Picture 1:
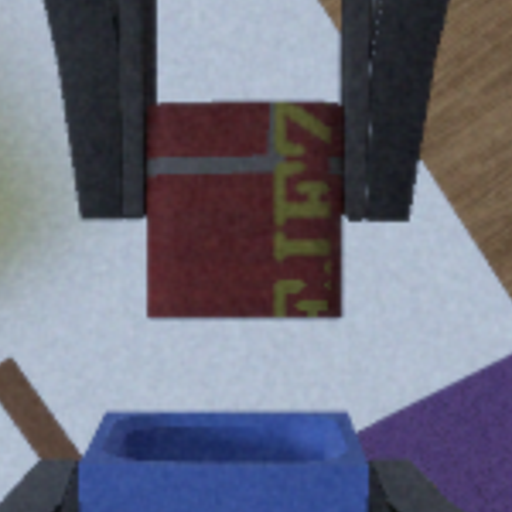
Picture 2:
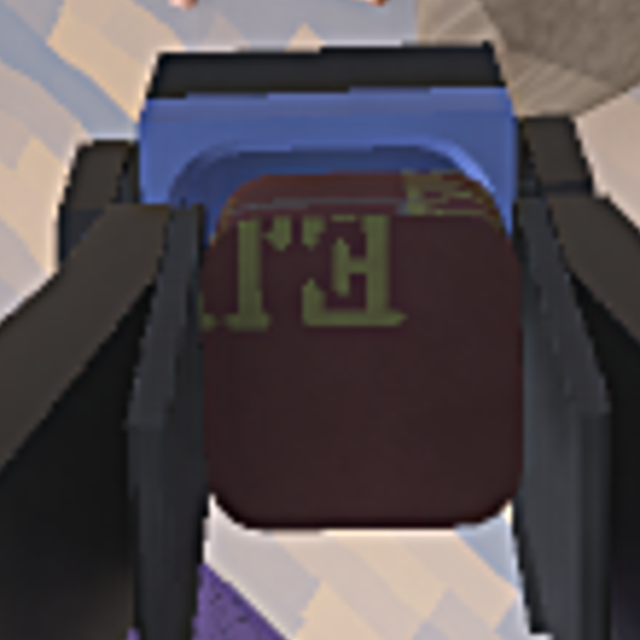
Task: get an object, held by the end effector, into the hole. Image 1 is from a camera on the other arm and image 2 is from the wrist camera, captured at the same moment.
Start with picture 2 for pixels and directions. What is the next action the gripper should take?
Swing the object's rear end 8° to the far side, pivoting on its leading end. Move the object 2.0 mm left and 2.6 mm to the far side. Then slide it straight in.
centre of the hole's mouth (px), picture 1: (225, 435)
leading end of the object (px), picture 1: (245, 318)
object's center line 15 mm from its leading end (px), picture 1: (245, 171)
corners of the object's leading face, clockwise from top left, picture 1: (143, 317), (344, 317), (335, 319), (159, 319)
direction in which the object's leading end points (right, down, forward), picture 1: [0.00, 1.00, 0.10]
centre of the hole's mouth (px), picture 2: (332, 295)
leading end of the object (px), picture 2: (361, 311)
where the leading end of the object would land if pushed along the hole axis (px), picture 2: (359, 261)
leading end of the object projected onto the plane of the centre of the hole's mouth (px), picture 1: (245, 431)
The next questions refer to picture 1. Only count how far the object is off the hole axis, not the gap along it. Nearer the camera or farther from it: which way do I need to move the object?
Nearer the camera.
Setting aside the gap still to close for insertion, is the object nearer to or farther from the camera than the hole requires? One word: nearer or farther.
farther
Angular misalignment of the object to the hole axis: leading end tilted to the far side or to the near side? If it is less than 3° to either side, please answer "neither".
near side
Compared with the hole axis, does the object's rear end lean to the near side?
no
